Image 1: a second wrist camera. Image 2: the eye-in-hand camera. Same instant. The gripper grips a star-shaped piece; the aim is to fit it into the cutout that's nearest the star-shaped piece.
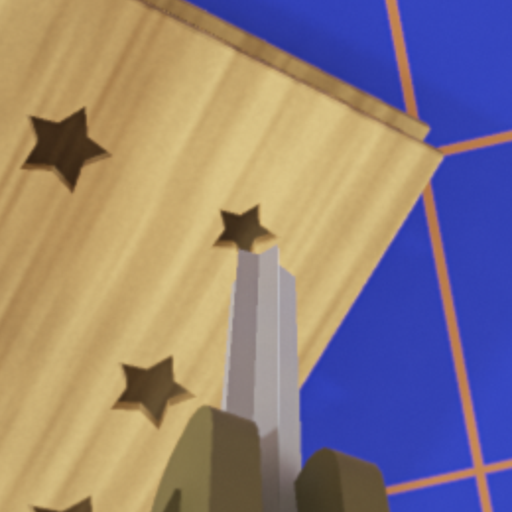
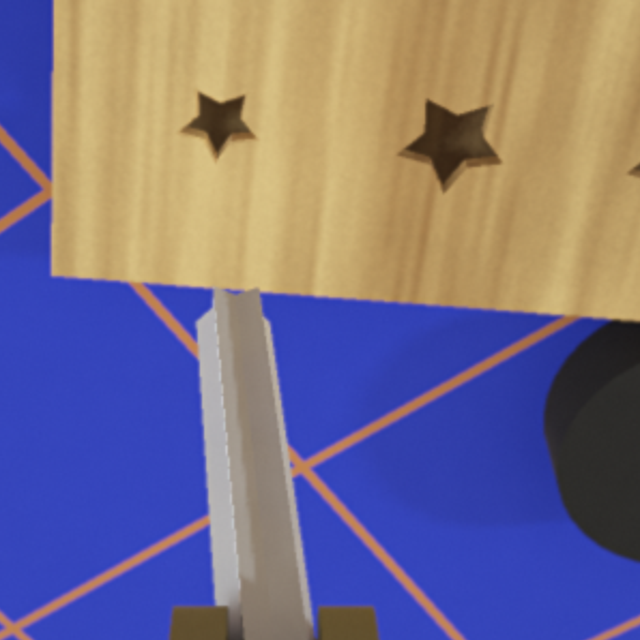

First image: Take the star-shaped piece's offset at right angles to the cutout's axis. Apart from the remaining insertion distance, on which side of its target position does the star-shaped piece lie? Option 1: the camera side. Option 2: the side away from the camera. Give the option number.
1
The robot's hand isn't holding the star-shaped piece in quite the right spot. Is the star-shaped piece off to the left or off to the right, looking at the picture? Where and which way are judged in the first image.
It's off to the right.
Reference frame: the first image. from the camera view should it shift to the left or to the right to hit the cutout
to the left
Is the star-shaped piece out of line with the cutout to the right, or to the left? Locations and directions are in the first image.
right
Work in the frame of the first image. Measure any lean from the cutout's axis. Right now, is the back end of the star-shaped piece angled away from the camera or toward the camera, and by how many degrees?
Toward the camera, 3 degrees
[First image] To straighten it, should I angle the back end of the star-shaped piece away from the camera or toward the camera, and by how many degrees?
Away from the camera, 3 degrees
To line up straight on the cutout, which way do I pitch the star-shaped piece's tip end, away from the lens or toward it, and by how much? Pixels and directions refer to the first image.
Toward the lens, 3°
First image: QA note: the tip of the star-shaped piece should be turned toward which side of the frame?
Left
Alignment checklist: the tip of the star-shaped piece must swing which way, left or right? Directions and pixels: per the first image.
left
